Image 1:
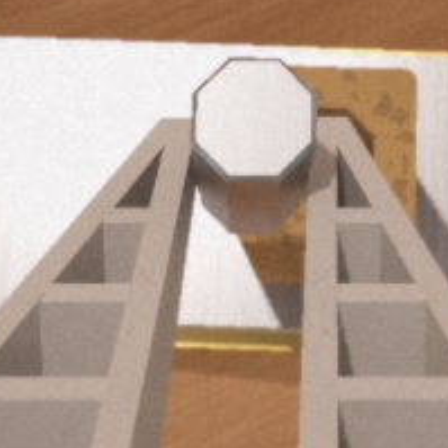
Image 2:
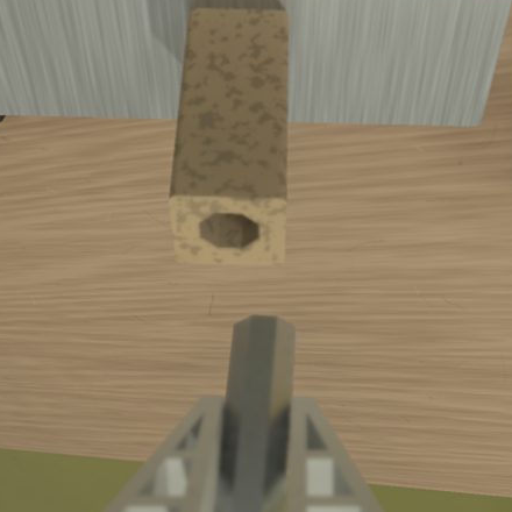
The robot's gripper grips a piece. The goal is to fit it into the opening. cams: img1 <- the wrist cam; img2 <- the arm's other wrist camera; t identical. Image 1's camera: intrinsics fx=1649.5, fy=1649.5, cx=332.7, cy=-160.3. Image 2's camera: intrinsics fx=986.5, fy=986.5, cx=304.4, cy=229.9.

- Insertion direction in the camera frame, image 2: [0.00, -0.80, 0.60]
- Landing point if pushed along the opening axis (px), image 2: [268, 207]
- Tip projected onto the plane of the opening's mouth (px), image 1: [261, 217]
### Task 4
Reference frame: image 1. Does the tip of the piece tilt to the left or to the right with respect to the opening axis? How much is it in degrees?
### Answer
3° left
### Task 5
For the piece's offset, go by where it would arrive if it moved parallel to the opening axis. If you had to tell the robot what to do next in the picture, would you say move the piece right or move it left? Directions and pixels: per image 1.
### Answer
I'd say move it right.
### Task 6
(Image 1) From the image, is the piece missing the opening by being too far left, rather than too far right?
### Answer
Yes
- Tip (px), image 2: [265, 330]
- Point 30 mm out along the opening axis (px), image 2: [220, 379]
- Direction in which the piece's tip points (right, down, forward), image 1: [-0.05, 0.34, 0.94]
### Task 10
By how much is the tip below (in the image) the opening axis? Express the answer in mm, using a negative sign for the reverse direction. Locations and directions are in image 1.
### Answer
7
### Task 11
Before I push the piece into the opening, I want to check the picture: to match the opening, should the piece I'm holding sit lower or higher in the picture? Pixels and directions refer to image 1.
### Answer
higher
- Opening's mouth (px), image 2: [229, 232]
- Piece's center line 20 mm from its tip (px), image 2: [255, 445]
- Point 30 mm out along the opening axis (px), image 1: [326, 102]
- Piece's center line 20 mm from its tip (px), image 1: [252, 151]
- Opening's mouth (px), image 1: [327, 153]
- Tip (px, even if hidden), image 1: [251, 184]
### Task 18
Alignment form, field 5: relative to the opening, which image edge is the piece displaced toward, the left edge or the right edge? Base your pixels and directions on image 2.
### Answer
Right edge
